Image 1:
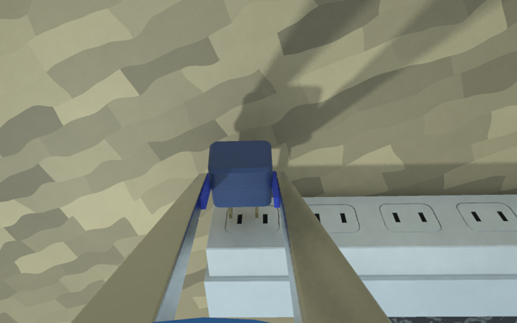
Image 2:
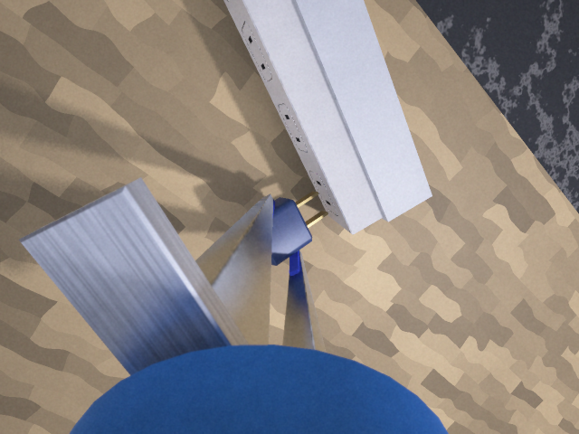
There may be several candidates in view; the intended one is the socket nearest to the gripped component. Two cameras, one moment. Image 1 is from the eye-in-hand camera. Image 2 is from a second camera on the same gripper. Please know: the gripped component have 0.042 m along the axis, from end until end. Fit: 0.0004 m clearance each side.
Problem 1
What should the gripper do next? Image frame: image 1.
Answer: Swing the gripped component's tail end 13 deg away from the camera, pivoting on its leading end. Move the gripped component 4.1 mm right. Then push it straight in.
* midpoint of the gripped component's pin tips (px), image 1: [243, 213]
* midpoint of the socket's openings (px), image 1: [252, 219]
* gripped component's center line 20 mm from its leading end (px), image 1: [242, 187]
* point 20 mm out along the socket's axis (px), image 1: [250, 186]
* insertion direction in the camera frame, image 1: [0.03, 0.83, 0.55]
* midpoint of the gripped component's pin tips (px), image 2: [320, 202]
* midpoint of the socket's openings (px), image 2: [323, 193]
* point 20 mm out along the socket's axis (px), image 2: [291, 210]
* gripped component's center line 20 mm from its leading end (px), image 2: [292, 221]
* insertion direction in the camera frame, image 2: [0.87, -0.49, 0.10]
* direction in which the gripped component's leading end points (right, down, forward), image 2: [0.79, -0.52, 0.32]
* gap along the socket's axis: 3.5 mm
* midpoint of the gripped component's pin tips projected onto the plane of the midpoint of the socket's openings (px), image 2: [326, 199]
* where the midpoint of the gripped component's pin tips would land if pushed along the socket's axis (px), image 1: [244, 218]
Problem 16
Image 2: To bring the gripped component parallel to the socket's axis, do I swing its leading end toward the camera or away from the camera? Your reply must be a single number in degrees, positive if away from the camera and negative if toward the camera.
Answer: -13
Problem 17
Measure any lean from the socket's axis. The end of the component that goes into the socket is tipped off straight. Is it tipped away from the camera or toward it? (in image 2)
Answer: away
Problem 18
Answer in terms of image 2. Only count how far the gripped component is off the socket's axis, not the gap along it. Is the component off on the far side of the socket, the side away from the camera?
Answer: Yes
